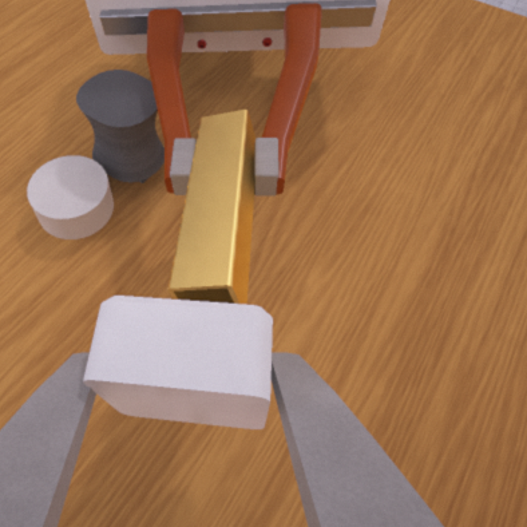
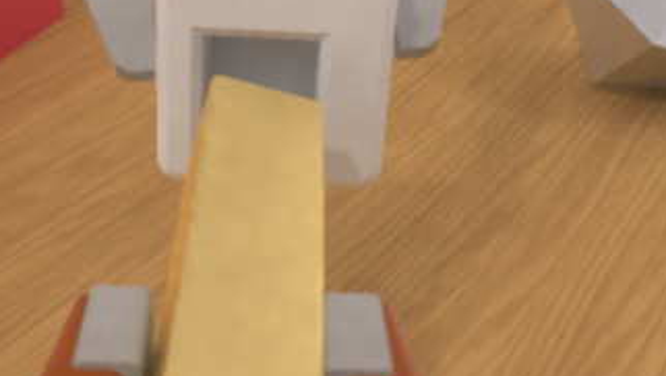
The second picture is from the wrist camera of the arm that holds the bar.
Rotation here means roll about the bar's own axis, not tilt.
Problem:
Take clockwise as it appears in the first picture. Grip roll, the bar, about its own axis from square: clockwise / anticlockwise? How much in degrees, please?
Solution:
13 deg anticlockwise
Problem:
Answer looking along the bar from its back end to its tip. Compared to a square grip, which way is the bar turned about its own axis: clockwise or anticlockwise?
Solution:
clockwise
